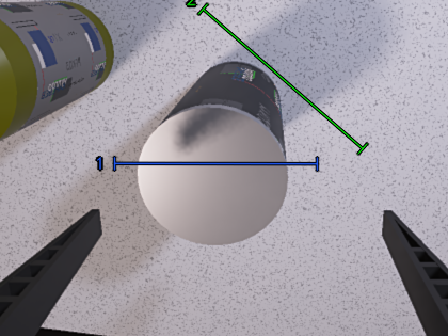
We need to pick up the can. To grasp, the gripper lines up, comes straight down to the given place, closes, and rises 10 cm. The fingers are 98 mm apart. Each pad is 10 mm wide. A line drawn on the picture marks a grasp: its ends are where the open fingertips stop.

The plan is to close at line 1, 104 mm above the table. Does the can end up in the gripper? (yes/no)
yes
